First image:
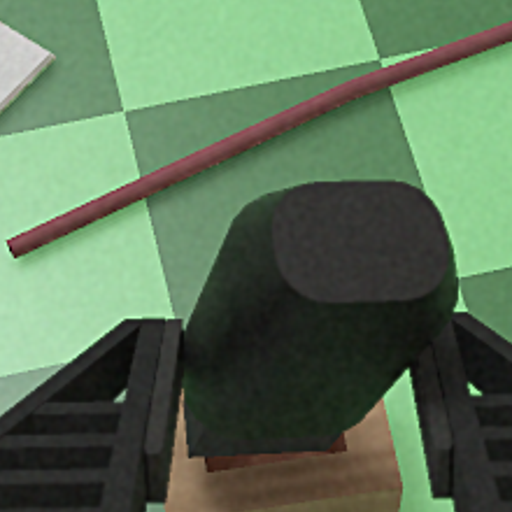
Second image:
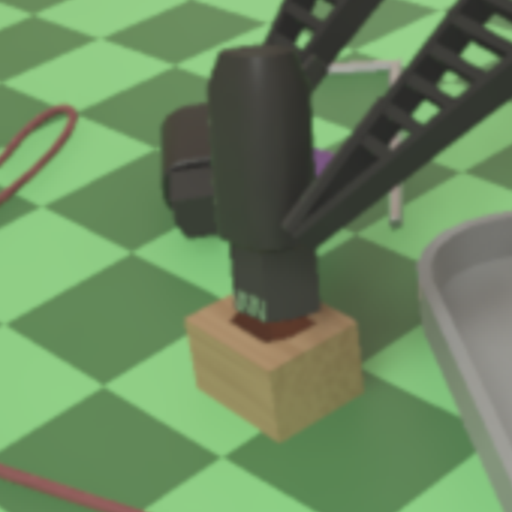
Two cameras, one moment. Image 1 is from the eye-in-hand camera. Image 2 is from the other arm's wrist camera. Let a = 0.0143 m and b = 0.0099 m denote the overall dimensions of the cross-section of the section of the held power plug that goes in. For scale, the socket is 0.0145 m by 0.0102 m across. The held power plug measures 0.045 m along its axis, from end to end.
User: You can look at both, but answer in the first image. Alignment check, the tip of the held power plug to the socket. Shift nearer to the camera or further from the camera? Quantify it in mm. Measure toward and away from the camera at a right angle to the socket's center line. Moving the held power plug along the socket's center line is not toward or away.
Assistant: Further, 0.3 mm
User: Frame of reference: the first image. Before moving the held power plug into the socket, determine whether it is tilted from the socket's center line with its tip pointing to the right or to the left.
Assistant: Left
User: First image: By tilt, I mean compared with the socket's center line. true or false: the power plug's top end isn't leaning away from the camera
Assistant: true
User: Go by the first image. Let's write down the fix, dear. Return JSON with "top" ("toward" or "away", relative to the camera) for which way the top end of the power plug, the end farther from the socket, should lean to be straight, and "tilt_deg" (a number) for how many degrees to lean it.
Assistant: {"top": "away", "tilt_deg": 9.3}
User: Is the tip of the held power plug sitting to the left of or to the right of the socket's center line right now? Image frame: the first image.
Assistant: Left
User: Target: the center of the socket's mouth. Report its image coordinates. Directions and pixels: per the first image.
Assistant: (269, 417)
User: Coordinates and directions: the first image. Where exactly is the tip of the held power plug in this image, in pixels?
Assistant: (252, 407)
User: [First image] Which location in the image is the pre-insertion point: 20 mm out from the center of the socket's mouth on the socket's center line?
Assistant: (267, 325)
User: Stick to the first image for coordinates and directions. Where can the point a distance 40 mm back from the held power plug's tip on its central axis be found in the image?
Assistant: (344, 265)
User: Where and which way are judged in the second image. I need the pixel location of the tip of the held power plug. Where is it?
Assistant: (273, 309)
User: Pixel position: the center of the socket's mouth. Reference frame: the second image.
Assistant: (269, 320)
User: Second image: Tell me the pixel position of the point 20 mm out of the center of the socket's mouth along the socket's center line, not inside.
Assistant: (255, 221)
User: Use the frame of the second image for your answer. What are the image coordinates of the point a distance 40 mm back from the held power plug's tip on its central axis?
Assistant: (257, 81)
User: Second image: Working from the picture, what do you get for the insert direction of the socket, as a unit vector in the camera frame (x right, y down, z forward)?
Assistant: [0.02, 0.81, 0.58]
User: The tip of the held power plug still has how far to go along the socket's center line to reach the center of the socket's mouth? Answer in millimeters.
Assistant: 3.0 mm
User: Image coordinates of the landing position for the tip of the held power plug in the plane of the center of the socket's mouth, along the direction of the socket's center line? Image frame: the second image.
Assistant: (275, 323)
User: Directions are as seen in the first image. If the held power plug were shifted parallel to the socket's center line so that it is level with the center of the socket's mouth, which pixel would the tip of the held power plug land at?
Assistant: (253, 420)
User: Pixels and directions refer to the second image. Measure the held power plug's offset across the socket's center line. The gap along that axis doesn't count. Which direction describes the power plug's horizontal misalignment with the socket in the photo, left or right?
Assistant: Right
